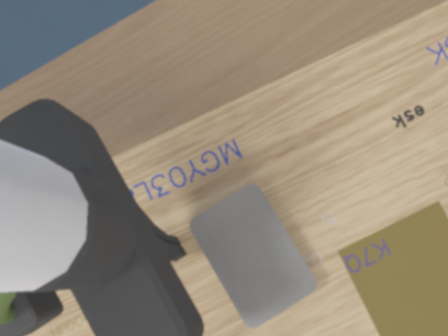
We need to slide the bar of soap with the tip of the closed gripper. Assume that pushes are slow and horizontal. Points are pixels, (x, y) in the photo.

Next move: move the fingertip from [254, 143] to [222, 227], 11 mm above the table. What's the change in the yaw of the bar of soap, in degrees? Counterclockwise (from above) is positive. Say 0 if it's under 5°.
18
